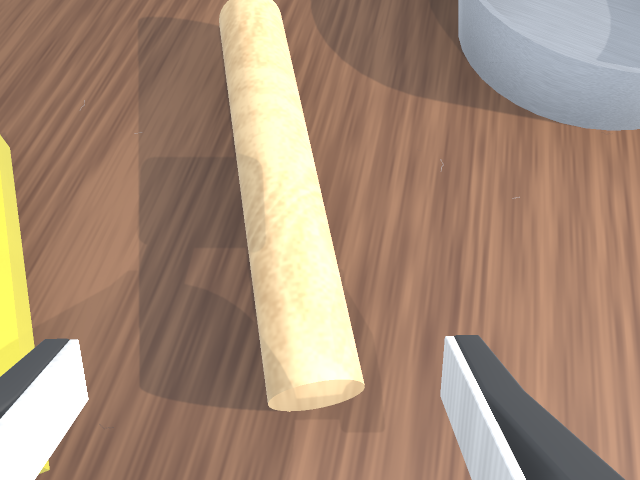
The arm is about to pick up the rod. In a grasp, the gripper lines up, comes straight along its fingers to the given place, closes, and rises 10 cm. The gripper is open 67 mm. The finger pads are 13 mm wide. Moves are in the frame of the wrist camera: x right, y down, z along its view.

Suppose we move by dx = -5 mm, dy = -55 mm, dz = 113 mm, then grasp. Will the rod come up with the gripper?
No

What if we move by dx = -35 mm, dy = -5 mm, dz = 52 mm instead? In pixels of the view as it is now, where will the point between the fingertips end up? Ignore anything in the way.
(161, 306)

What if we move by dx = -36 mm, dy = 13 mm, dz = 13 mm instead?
(100, 415)
